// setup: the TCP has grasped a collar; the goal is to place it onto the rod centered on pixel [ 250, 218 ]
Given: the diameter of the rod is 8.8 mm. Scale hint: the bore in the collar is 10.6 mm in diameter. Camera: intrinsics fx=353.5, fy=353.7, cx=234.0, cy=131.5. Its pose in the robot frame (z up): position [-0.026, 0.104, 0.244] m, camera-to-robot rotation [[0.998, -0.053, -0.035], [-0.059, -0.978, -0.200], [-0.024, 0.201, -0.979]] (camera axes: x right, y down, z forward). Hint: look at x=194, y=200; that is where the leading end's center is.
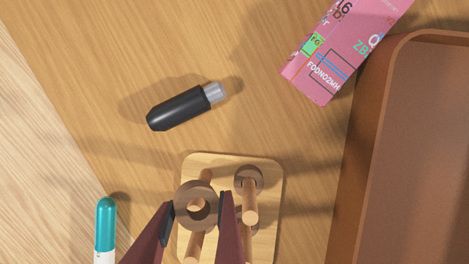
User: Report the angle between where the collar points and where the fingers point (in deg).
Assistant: 18
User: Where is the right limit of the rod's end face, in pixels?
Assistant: x=258, y=219
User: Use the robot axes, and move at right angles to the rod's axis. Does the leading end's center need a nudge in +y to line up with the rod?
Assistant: No
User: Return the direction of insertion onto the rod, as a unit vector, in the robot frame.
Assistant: [0.00, 0.00, -1.00]
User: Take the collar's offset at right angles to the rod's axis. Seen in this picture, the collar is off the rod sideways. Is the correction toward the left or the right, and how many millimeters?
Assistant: Toward the right, 29 mm
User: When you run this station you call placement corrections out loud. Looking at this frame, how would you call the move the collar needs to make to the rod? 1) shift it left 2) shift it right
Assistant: 2
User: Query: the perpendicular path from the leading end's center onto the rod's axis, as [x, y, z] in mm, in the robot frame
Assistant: [25.7, -18.7, 0.0]
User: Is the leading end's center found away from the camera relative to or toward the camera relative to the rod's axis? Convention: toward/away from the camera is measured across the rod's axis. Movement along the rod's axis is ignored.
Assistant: Toward
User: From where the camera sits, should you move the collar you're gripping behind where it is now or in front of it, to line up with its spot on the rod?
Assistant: Behind
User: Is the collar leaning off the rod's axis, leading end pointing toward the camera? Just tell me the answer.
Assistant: No
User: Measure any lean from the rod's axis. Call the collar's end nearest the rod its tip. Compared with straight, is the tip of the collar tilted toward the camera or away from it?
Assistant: The tip is tilted 6° away from the camera.
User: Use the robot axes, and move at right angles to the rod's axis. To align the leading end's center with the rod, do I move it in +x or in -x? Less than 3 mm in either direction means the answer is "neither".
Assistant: +x
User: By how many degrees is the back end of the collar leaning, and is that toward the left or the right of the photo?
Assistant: 15°, toward the right.
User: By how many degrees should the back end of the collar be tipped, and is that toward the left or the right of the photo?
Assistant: 15°, toward the left.
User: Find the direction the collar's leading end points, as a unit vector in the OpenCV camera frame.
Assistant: [-0.24, -0.12, 0.96]
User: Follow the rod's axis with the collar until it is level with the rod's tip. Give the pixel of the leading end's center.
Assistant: x=199, y=187
